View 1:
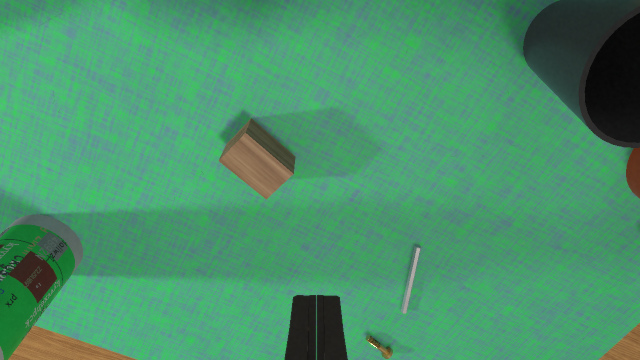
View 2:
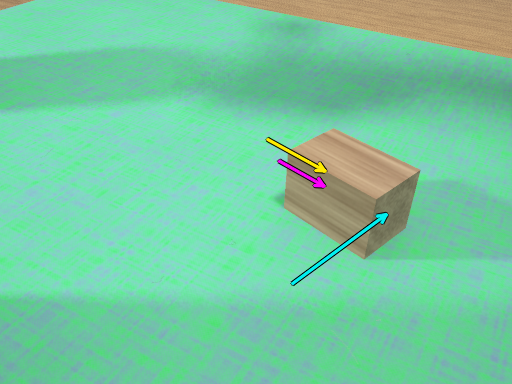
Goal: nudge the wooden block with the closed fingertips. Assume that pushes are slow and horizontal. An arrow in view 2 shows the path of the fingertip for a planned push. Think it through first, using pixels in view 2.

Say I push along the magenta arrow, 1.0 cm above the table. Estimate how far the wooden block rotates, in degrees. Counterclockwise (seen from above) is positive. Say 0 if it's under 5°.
Center of mass: [348, 190]
Path: [279, 161] to [323, 185]
The line of the push goes through the center of mass.
That leaves almost no lever to turn it.
Answer: 0
